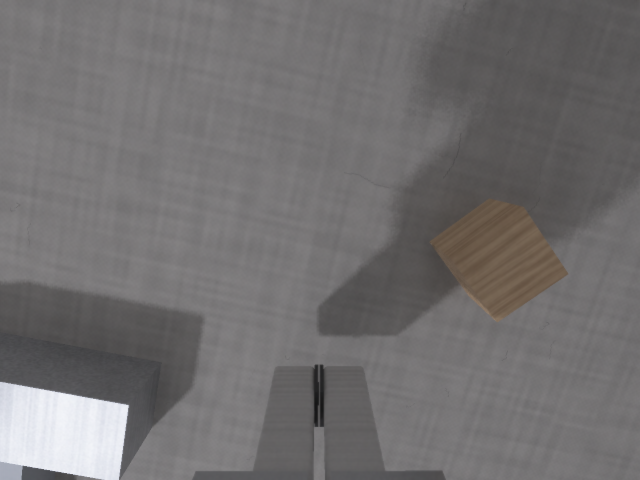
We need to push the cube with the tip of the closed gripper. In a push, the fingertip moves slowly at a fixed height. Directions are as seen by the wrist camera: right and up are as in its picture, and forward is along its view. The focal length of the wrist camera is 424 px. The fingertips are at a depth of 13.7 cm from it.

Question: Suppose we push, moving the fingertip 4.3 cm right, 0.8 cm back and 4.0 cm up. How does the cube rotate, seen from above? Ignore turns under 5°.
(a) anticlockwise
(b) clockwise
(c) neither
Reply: b

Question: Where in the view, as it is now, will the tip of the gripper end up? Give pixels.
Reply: [460, 258]
